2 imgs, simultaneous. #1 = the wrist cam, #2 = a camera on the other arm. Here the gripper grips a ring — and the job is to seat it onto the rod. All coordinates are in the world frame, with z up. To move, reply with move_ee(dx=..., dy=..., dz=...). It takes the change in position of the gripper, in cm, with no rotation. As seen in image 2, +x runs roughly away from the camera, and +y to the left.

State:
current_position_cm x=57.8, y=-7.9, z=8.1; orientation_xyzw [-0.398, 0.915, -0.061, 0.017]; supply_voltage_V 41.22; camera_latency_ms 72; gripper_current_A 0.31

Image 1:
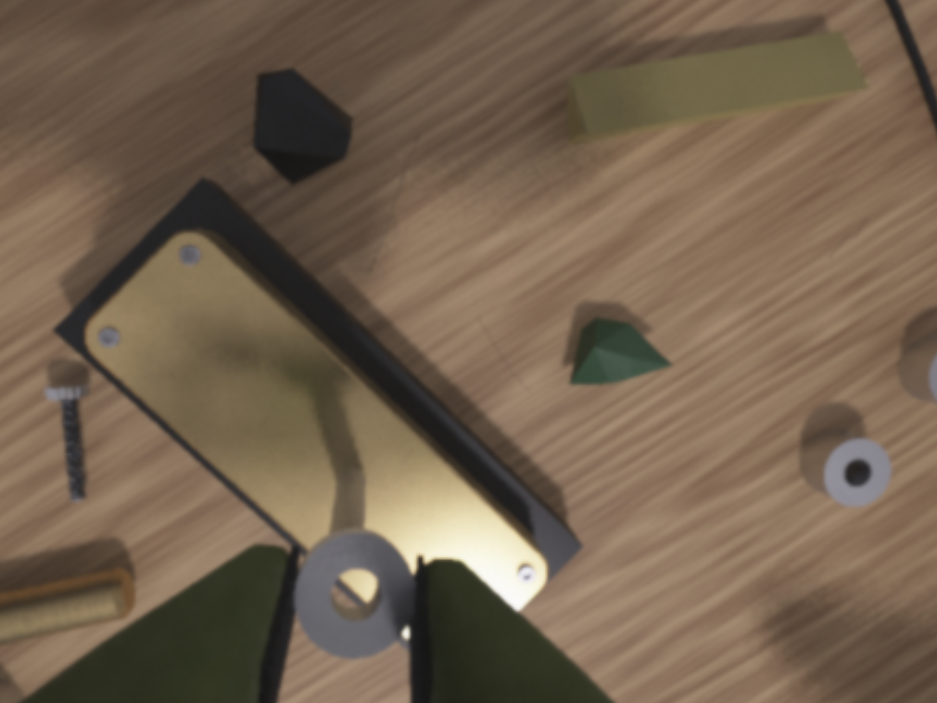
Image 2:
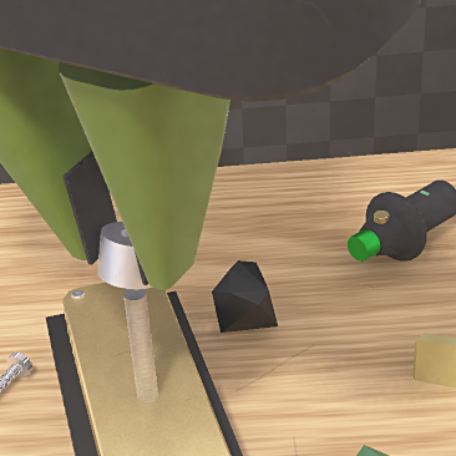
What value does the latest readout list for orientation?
[-0.398, 0.915, -0.061, 0.017]

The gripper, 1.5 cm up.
move_ee(dx=0.0, dy=0.0, dz=1.5)

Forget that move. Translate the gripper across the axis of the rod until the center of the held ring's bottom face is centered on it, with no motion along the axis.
move_ee(dx=0.3, dy=-0.1, dz=0.0)
